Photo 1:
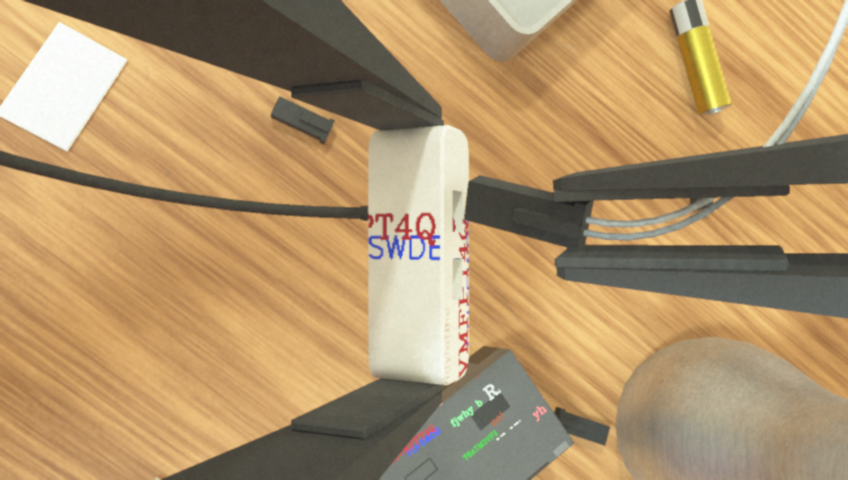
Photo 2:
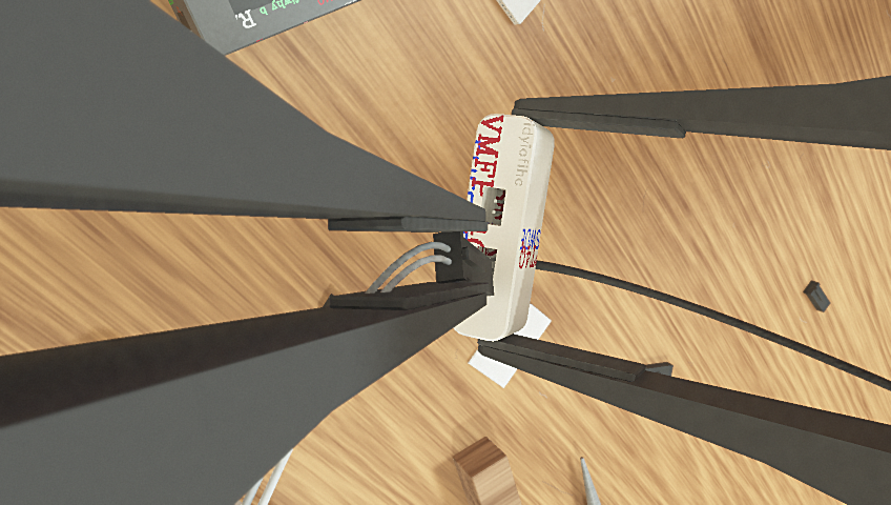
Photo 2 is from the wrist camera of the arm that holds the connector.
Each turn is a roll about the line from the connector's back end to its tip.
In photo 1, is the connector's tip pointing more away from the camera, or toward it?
Away
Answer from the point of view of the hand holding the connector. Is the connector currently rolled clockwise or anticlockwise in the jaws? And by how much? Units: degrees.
8° anticlockwise
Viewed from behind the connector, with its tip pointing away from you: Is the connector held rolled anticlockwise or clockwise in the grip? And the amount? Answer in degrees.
8° anticlockwise
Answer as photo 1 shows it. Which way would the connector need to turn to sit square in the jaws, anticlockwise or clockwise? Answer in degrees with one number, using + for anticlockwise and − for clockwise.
-8
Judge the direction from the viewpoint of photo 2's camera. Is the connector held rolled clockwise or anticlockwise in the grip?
Anticlockwise
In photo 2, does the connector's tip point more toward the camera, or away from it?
Away
